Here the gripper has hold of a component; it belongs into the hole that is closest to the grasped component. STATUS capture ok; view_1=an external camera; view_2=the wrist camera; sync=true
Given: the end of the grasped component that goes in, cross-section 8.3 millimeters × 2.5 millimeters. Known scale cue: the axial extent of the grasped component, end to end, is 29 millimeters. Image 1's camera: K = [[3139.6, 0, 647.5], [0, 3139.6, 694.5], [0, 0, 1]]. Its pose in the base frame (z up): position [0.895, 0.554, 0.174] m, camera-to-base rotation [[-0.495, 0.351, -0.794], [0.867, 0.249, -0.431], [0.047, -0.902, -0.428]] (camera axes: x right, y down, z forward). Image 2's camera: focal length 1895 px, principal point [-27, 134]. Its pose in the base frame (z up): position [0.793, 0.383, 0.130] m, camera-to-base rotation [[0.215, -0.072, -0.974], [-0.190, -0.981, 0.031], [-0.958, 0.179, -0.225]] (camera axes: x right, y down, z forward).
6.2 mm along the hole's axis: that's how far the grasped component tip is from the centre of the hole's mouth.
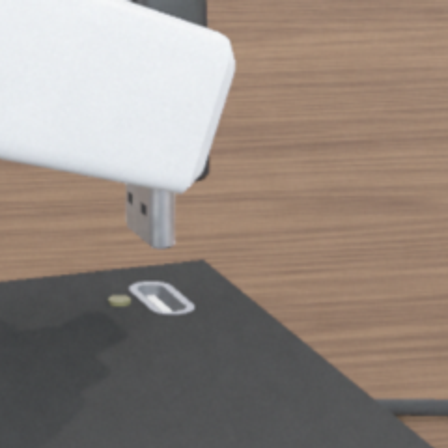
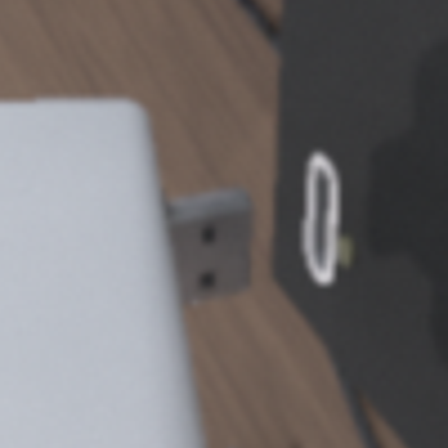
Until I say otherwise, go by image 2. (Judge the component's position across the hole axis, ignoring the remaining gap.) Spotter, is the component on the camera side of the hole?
Yes

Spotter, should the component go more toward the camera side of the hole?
No

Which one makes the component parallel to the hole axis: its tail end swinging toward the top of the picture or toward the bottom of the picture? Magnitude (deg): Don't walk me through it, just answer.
0 degrees

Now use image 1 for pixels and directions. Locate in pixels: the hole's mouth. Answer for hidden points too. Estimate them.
[161, 298]

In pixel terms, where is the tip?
[150, 236]

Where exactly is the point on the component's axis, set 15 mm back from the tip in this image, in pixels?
[147, 78]

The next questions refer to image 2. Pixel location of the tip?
[245, 239]

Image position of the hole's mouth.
[322, 219]

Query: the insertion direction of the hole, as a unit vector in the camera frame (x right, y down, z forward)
[0.96, -0.18, 0.22]

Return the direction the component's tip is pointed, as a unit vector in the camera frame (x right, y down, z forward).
[0.96, -0.18, 0.22]

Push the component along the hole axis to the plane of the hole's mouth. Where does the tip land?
[329, 222]

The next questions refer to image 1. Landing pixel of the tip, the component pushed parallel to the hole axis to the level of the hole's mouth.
[152, 300]
